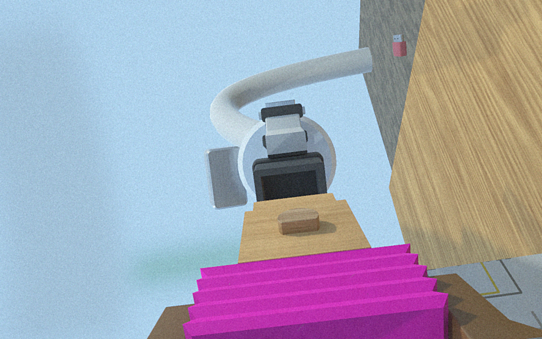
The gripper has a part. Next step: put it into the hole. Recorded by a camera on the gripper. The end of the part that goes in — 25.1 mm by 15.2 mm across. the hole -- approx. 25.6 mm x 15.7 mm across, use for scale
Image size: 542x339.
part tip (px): [295, 218]
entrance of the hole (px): [291, 190]
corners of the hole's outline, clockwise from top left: [260, 176], [317, 169], [321, 203], [265, 210]
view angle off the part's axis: 23 degrees
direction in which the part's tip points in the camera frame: [-0.01, -0.28, 0.96]
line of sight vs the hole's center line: 14 degrees
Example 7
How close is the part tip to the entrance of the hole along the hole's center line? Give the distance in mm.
Hard to tell from nearly end-on: probably 34 to 53 mm. A side view would settle it.
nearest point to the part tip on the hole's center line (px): [297, 226]
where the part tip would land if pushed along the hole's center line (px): [289, 184]
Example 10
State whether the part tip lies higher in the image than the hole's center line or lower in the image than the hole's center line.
higher
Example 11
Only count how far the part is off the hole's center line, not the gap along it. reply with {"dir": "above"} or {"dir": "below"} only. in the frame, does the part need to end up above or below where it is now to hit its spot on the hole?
{"dir": "below"}
